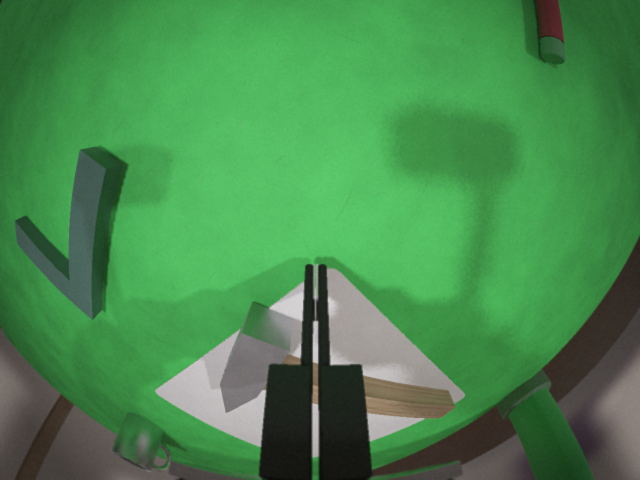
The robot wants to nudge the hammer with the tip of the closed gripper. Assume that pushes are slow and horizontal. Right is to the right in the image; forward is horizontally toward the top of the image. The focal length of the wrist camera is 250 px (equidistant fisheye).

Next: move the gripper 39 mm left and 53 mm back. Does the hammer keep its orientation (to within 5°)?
No

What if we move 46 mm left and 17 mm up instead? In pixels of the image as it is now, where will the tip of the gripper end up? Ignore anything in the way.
[222, 294]

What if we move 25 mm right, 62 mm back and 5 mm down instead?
[353, 347]

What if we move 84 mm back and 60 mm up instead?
[317, 448]
